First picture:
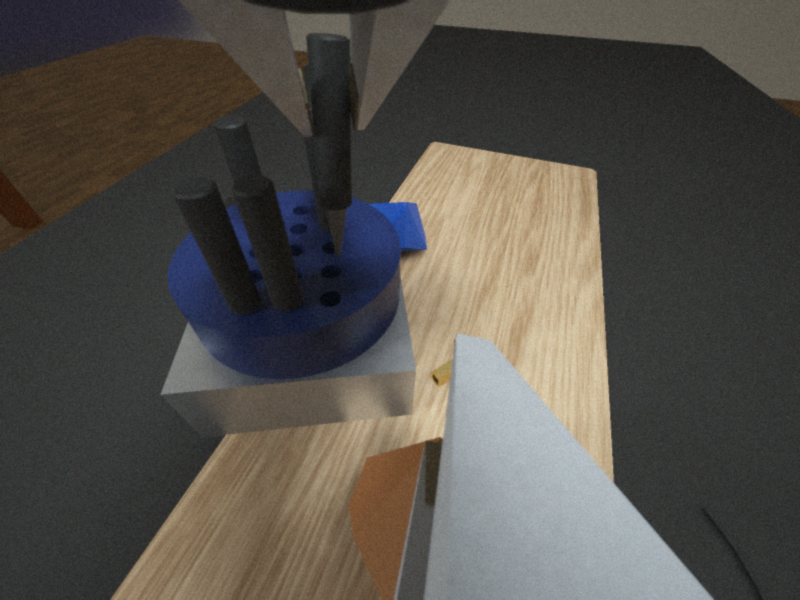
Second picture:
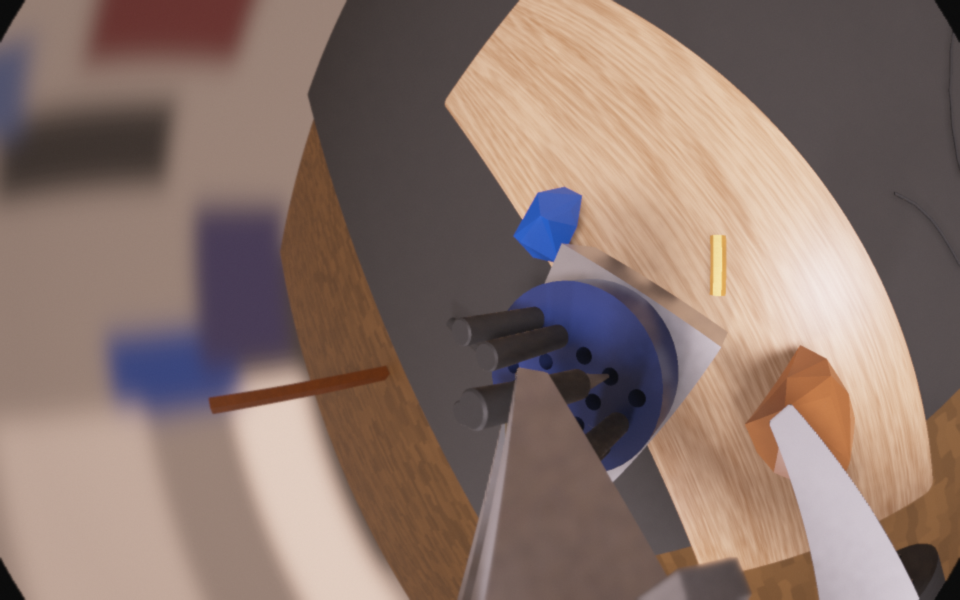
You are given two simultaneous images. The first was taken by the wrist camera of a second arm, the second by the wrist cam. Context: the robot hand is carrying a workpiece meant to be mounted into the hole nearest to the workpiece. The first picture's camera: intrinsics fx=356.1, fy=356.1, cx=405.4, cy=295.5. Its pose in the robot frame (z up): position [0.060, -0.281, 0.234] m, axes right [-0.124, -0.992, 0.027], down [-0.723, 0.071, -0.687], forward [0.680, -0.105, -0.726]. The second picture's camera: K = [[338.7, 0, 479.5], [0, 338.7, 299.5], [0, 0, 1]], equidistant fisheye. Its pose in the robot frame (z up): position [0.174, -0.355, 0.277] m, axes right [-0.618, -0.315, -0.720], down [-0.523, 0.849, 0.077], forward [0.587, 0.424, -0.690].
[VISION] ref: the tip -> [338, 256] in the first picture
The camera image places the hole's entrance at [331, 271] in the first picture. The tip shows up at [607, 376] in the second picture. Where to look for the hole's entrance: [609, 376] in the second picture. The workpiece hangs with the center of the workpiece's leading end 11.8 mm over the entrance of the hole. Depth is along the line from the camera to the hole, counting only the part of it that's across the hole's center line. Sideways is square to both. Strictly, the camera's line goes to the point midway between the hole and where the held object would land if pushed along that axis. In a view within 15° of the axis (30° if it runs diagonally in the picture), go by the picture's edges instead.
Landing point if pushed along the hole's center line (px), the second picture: [615, 370]
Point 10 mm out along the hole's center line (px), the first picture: [328, 258]
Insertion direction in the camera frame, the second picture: [0.72, -0.08, 0.69]
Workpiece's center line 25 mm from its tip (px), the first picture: [336, 214]
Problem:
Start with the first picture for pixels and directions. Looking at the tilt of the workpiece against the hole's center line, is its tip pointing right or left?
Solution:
Left
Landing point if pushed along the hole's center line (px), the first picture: [340, 272]
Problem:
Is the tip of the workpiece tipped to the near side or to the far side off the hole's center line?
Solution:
Near side
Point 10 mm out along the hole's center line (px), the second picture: [602, 381]
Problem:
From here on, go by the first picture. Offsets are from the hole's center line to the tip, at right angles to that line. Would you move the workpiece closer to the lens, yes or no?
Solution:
No
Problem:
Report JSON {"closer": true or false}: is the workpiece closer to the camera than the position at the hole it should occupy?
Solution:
{"closer": true}
